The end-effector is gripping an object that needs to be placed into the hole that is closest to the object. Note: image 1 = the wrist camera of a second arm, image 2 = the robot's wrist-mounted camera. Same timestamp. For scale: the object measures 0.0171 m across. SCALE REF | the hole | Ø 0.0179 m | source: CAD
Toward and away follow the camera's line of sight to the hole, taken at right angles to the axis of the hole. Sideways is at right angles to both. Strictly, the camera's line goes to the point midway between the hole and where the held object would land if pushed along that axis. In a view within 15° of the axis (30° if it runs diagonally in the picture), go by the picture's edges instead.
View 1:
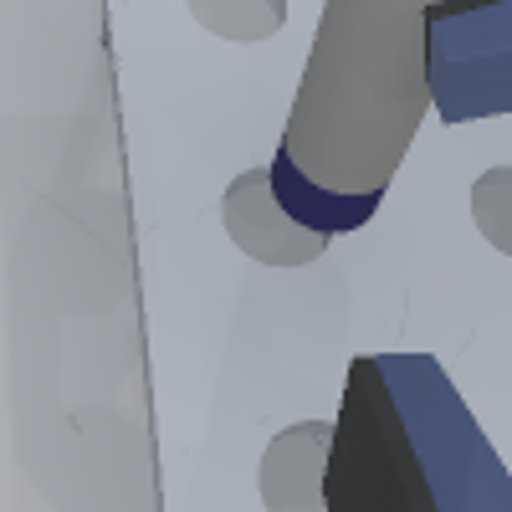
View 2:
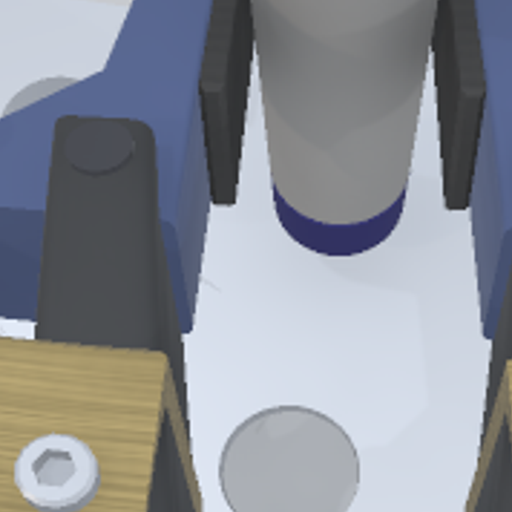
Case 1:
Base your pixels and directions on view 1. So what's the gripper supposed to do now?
Swing the object's rear end 2.3 degrees right, pivoting on its leading end. Move the object 4.3 mm left and 3.9 mm toward the camera. Then slide it straight in.
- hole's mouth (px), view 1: [278, 215]
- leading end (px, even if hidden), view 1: [324, 186]
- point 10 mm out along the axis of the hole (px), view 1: [294, 182]
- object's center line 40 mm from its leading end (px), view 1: [392, 22]
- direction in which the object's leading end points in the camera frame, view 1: [0.04, 0.41, 0.91]
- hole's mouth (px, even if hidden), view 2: [337, 176]
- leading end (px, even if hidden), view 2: [339, 198]
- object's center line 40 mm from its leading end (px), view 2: [343, 41]
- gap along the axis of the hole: 7.0 mm
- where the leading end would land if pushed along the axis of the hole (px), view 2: [338, 215]
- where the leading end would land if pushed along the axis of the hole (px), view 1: [312, 209]

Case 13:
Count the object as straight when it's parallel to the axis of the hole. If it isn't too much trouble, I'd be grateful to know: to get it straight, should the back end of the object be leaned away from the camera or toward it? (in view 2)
Toward

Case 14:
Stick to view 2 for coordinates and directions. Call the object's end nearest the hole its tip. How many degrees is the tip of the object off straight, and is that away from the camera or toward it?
2.9°, toward the camera
